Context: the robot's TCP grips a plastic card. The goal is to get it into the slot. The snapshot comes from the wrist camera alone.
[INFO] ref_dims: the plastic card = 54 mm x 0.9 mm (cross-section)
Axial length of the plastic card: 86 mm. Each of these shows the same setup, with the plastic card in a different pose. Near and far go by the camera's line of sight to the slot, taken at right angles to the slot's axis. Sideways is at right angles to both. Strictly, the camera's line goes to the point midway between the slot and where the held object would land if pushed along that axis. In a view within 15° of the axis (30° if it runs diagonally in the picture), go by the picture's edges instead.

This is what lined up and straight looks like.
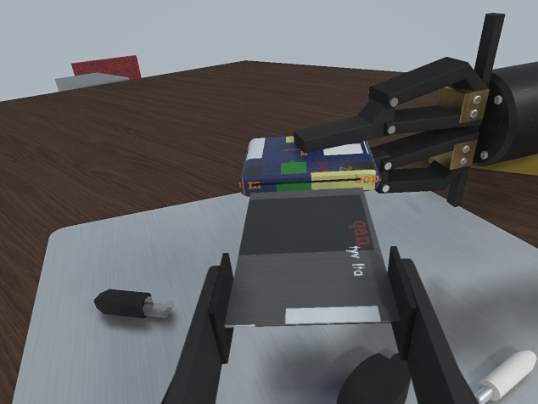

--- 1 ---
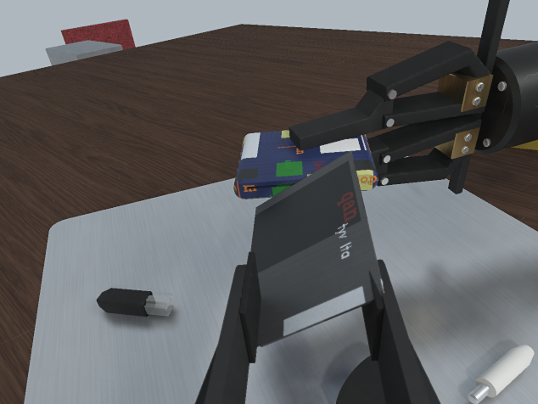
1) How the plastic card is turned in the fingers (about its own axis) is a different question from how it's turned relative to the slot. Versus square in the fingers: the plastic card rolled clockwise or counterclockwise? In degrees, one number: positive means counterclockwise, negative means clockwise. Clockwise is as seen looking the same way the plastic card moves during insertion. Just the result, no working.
32
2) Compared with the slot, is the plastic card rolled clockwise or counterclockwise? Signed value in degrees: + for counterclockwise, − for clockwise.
30
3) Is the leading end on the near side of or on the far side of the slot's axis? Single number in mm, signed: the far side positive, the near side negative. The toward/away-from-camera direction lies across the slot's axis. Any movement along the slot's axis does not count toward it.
-5
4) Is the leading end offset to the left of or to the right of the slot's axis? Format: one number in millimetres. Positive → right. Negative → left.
0
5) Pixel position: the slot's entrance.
[301, 183]
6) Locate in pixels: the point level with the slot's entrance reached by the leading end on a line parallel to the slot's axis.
[301, 175]
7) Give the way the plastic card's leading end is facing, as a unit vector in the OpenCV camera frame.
[0.02, -0.67, 0.74]

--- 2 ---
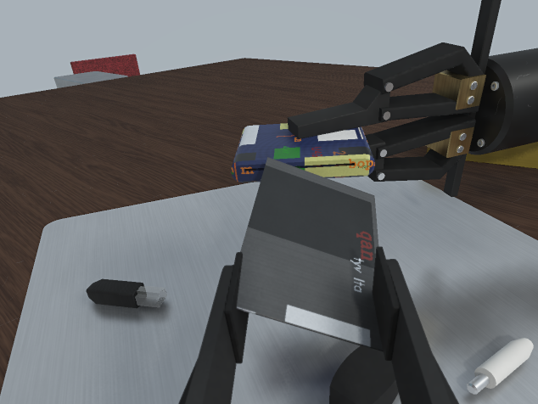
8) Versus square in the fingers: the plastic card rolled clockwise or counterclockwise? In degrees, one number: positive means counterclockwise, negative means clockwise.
-23
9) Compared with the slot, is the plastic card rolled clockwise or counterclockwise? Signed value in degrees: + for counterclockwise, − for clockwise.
-23
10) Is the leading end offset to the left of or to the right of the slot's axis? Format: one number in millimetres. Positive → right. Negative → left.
11
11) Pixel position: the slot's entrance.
[299, 167]
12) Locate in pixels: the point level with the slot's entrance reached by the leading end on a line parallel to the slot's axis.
[320, 166]
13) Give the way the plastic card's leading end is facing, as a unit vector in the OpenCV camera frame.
[0.12, -0.69, 0.71]

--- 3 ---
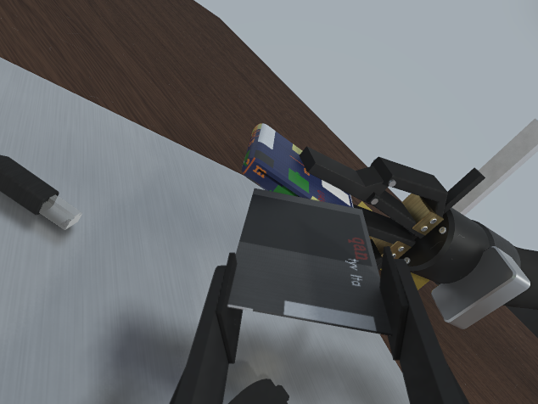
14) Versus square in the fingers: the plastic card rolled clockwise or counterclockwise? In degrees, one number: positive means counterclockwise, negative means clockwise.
-15
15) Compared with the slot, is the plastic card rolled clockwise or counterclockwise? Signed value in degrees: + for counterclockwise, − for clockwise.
26
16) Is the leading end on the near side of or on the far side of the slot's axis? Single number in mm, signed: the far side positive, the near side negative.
-3
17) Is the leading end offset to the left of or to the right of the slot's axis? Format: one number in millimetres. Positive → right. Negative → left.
3
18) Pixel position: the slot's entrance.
[303, 200]
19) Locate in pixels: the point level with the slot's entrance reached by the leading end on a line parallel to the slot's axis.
[308, 194]
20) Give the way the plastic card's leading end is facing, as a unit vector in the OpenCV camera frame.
[0.05, -0.54, 0.84]

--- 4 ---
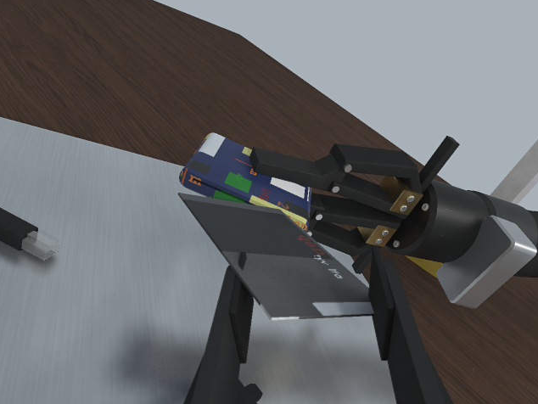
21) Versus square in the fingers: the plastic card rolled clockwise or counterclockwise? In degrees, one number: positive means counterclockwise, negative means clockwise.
-28
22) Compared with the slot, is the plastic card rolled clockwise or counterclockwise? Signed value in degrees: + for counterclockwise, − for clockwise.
0
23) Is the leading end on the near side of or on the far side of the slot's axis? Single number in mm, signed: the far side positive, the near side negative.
-7
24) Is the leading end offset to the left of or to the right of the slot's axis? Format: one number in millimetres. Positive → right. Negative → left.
-4
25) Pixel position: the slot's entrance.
[243, 200]
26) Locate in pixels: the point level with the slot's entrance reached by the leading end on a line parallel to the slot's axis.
[239, 186]
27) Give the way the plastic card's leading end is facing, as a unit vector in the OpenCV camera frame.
[-0.49, -0.51, 0.71]

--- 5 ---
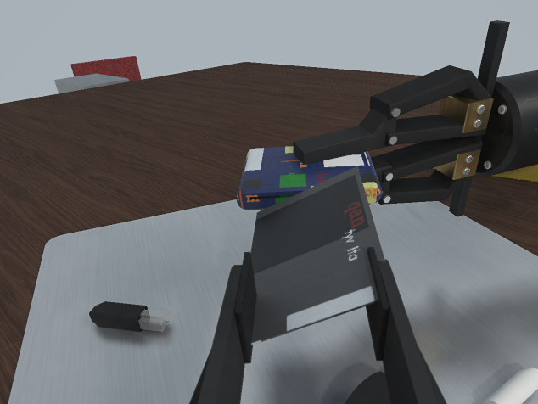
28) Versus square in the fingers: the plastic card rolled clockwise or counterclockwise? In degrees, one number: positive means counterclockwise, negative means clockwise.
25
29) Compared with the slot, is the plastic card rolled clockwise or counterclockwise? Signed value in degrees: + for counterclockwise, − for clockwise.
25
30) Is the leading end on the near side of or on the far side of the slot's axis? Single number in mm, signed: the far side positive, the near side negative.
-3
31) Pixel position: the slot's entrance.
[305, 195]
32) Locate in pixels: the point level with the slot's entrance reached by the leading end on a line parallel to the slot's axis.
[305, 190]
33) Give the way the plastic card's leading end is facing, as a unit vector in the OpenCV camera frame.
[0.03, -0.60, 0.80]

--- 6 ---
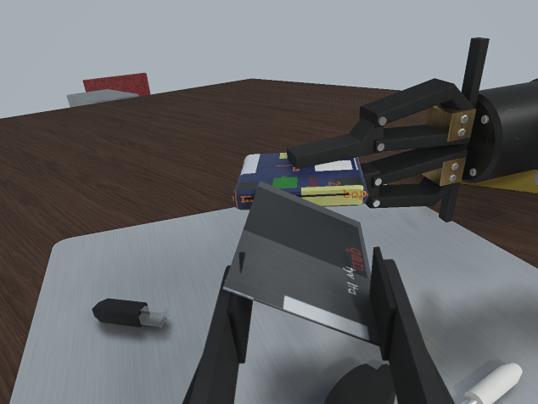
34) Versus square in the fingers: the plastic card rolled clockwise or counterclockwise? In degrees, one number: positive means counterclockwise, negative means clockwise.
-26
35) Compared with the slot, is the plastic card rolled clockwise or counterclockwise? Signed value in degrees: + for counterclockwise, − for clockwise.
-26
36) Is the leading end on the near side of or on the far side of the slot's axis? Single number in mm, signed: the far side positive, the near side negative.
-3
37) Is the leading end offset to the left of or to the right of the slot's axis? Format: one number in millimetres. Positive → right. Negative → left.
7
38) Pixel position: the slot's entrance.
[296, 196]
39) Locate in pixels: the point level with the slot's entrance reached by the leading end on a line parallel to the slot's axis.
[310, 191]
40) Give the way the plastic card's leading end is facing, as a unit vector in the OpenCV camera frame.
[0.08, -0.52, 0.85]

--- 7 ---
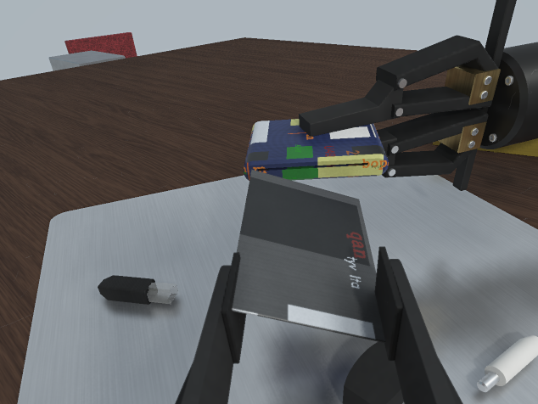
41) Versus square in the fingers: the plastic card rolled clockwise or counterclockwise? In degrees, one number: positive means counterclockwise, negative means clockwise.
-21
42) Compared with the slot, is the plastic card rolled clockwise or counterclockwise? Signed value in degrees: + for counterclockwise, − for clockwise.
-21
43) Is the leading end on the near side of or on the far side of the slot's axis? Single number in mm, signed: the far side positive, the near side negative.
4
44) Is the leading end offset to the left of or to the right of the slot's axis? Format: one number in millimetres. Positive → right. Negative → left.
-3
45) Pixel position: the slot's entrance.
[312, 166]
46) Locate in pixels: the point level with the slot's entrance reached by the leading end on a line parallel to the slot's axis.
[305, 174]
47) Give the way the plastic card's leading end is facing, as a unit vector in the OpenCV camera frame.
[0.03, -0.64, 0.77]
